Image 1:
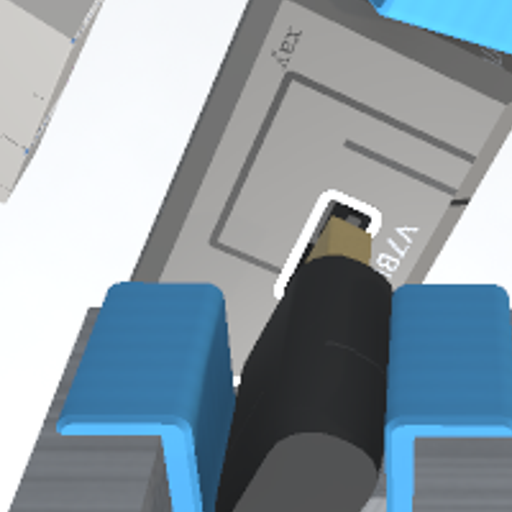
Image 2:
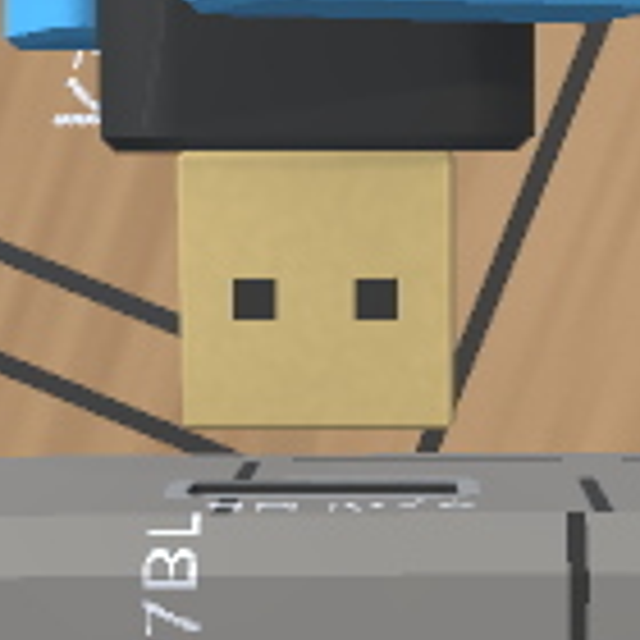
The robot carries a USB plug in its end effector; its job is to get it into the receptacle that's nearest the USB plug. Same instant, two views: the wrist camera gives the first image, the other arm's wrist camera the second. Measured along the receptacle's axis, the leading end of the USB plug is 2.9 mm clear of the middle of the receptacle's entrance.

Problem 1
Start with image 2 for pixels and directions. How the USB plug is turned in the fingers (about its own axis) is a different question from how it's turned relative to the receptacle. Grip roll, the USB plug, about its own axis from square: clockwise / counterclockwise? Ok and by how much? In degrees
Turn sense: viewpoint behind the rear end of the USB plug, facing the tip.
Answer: Clockwise, 29°

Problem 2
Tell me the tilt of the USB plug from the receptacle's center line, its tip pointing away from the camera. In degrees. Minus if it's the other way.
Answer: 0
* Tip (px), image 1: (325, 270)
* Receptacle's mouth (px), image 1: (327, 255)
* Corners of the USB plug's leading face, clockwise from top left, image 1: (332, 213), (373, 233), (319, 323), (280, 305)
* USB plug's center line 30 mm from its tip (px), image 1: (301, 460)
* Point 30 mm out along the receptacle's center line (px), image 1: (302, 438)
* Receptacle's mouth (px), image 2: (322, 488)
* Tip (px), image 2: (321, 425)
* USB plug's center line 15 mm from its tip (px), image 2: (316, 81)
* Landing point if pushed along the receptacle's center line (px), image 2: (322, 488)
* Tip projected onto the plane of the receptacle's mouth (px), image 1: (327, 255)

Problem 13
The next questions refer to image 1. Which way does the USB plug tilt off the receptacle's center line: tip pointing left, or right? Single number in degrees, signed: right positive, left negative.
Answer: 0
